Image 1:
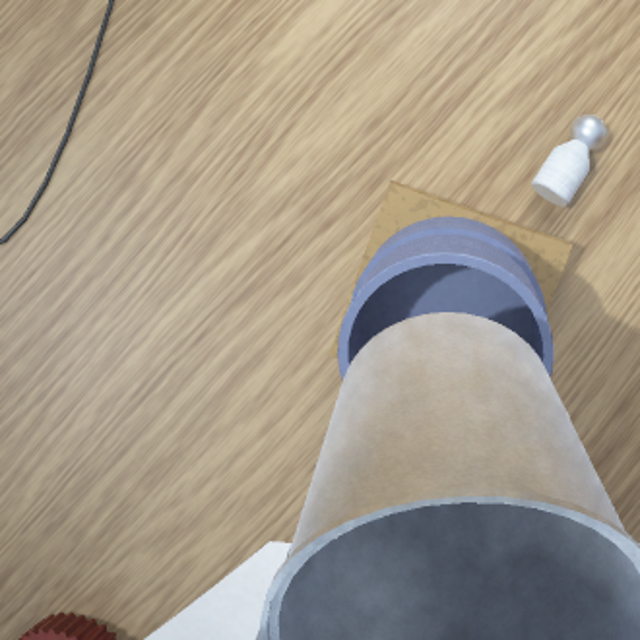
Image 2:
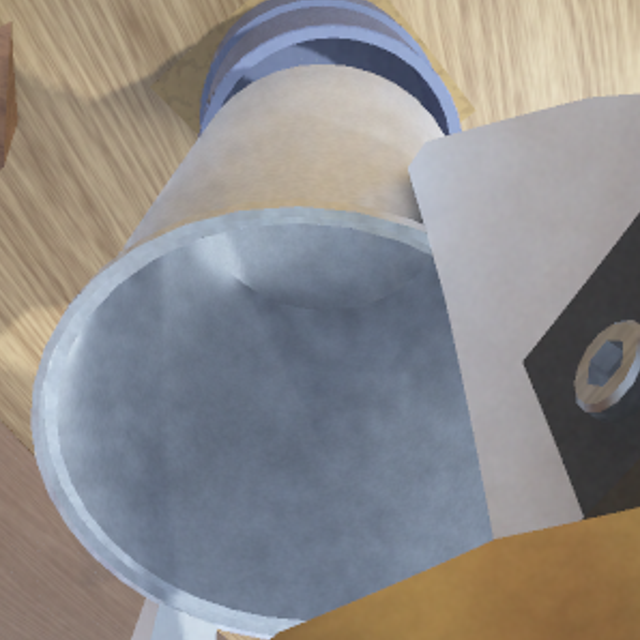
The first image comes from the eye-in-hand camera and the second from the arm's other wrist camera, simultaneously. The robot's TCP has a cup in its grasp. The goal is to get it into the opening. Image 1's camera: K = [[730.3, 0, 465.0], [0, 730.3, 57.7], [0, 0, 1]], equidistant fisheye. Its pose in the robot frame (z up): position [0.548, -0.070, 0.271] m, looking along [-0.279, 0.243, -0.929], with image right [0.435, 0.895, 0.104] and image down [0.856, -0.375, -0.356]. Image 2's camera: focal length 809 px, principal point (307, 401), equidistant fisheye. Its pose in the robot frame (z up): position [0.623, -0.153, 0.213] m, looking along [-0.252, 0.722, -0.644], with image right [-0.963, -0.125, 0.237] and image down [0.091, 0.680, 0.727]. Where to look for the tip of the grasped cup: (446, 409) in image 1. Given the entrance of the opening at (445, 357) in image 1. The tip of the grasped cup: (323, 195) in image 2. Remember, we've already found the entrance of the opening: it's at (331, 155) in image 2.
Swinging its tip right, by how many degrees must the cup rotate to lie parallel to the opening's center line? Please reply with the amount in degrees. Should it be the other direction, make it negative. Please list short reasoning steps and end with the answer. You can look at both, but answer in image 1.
Tip at (446, 409)
50 mm back along its center line: (455, 522)
If it were straight, that would be at (441, 505)
The difference has a component of 14.7 px right
At about 5.21 px/mm, that's 14.7 / 5.21 = 2.8 mm
Its rear end leans asin(2.8 / 50) = 3° that way, so its tip points left
=> 3
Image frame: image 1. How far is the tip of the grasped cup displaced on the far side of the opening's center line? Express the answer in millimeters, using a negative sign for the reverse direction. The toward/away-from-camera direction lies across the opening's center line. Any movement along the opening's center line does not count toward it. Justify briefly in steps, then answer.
Image 1: tip at (446, 409), opening at (445, 357)
Image 2: tip at (323, 195), opening at (331, 155)
Let g be the gap along the axis, d the offset away from image 1's camera, and s the offset to the right in image 1
s ≈ 1.2 mm
In image 1 it looks 13.8 mm out along the axis: 0.32 g + 0.95 d - 0.01 s = 13.8
In image 2 it looks 7.4 mm out along the axis: 0.31 g - 0.71 d + 0.63 s = 7.4
Solving: g = 30.9 mm, d = 4.1 mm
=> 4.1
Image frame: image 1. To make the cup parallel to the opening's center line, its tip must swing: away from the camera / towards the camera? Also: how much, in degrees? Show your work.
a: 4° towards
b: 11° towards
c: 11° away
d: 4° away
Tip at (446, 409)
50 mm back along its center line: (455, 522)
If it were straight, that would be at (441, 505)
The difference has a component of 16.3 px away from the camera
At about 4.18 px/mm, that's 16.3 / 4.18 = 3.9 mm
Its rear end leans asin(3.9 / 50) = 4° that way, so its tip points towards the camera
=> d
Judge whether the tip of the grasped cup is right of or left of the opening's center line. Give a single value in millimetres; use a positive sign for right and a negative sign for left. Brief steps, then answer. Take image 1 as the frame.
Tip at (446, 409), opening at (445, 357)
Gap along the axis ≈ 30.6 mm
Pushed straight in, it lands at (448, 370)
Its miss has a component of 4.0 px right
Scale that way ≈ 3.4 px/mm
Offset = 4.0 / 3.4 = 1.2 mm
=> 1.2
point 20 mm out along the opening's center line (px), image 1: (443, 380)
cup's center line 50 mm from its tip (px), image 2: (313, 313)
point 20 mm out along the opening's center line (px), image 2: (339, 183)
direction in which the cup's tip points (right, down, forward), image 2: [0.05, -0.58, 0.82]
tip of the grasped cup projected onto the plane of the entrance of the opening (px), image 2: (314, 150)
